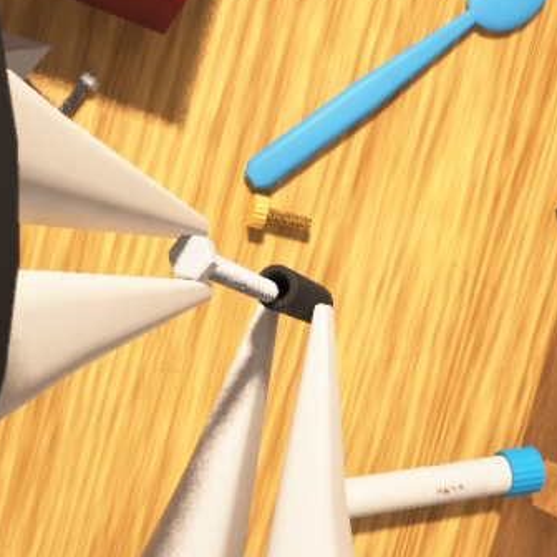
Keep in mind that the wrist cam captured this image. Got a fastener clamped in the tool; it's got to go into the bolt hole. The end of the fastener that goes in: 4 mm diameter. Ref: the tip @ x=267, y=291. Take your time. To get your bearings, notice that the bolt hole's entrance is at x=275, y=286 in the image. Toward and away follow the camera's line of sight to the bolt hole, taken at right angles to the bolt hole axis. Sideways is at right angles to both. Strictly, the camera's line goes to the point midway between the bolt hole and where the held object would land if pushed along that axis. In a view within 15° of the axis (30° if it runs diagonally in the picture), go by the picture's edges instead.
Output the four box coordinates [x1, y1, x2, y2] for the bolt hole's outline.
[263, 274, 287, 299]

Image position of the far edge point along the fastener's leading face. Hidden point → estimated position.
x=258, y=287

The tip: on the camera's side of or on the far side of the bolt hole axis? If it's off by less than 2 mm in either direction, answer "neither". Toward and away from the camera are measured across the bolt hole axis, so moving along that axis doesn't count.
neither

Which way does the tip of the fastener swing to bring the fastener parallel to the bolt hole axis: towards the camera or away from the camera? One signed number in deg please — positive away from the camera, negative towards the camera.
2

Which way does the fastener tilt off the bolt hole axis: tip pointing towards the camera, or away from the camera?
Towards

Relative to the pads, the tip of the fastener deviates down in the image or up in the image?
Down

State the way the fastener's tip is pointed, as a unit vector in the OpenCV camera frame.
[0.24, 0.06, 0.97]

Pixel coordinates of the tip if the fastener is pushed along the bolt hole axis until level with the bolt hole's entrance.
x=270, y=292

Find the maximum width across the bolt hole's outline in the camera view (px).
26

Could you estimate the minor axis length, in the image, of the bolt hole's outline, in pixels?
24
